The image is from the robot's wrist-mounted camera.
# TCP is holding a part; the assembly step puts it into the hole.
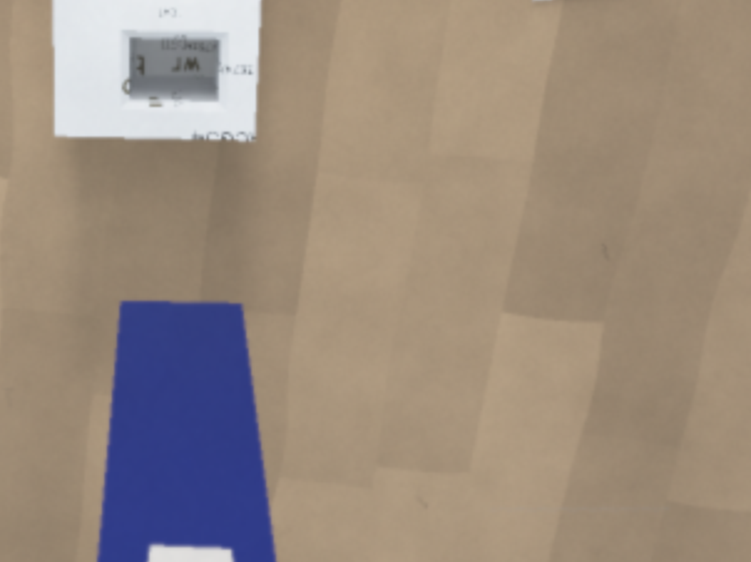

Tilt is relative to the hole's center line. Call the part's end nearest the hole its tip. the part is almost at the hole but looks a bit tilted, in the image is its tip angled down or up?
its tip is angled up.
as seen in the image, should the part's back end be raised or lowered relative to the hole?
it should be raised.
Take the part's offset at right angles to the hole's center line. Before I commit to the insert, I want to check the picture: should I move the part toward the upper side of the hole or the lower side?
Move it toward the upper side in the picture.
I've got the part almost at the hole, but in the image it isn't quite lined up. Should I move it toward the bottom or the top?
top
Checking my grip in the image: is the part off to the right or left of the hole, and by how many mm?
Right, 2.1 mm
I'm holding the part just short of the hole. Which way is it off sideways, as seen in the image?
Right.
